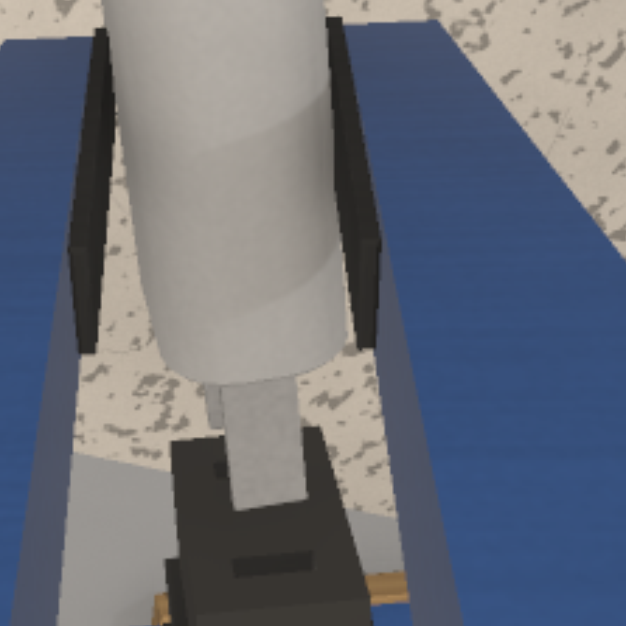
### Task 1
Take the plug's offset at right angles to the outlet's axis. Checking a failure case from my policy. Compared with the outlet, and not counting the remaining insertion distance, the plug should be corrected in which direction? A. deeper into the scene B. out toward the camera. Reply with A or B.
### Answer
B
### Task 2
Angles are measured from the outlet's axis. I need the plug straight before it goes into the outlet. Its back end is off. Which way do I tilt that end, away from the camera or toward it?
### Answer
Toward the camera.
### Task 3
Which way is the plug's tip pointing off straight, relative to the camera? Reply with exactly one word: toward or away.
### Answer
toward
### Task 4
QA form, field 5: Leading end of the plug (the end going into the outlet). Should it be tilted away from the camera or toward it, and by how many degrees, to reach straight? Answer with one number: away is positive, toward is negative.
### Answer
6°
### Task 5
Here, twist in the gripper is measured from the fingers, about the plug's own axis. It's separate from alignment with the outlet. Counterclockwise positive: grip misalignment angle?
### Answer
+9°
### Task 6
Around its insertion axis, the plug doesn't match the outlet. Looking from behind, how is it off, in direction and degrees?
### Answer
Counter-clockwise by 3°
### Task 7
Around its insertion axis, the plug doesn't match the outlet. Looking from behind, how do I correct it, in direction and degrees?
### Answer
Clockwise by 3°
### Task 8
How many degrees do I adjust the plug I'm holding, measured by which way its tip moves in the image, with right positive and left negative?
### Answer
-3°
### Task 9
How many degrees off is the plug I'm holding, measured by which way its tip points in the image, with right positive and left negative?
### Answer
3°
